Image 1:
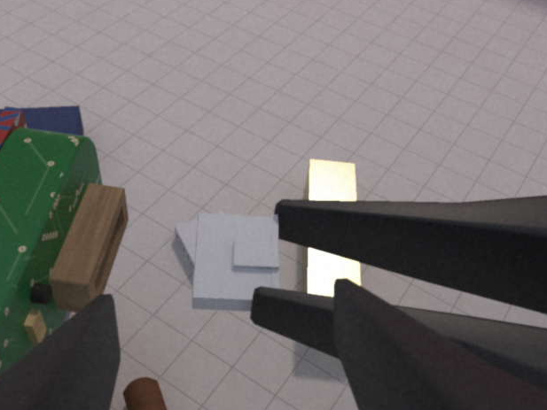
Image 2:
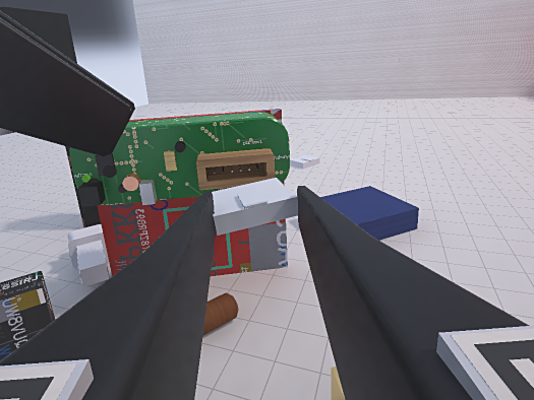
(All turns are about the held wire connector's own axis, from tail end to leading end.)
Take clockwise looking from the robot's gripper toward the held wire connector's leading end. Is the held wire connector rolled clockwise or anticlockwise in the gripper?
Anticlockwise
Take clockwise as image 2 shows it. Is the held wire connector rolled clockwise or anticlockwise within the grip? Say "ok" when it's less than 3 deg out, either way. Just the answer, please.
Anticlockwise
